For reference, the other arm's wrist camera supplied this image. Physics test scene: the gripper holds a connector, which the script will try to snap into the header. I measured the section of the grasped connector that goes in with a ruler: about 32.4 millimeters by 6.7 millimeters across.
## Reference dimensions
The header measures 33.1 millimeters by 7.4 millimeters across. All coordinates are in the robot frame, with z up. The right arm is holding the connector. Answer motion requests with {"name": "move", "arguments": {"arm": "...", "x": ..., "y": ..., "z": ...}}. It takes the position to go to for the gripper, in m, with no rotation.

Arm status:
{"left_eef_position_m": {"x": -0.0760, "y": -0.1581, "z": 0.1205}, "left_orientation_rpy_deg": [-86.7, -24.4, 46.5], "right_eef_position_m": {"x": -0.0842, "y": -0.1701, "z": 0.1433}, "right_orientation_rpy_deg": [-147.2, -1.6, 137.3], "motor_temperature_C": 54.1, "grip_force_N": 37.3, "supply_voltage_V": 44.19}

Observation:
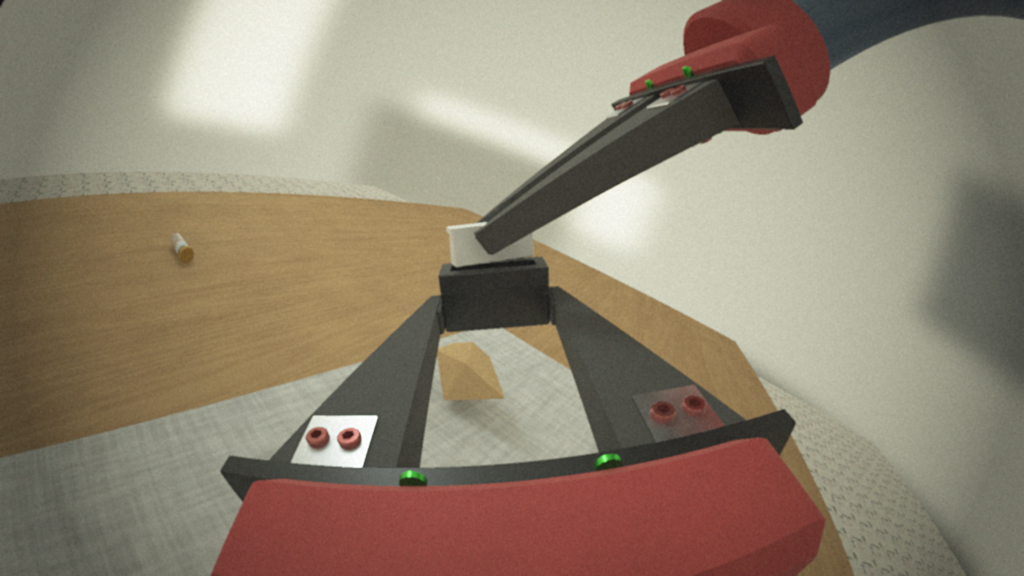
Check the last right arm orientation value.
[-147.2, -1.6, 137.3]
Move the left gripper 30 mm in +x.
{"name": "move", "arguments": {"arm": "left", "x": -0.0460, "y": -0.1581, "z": 0.1205}}
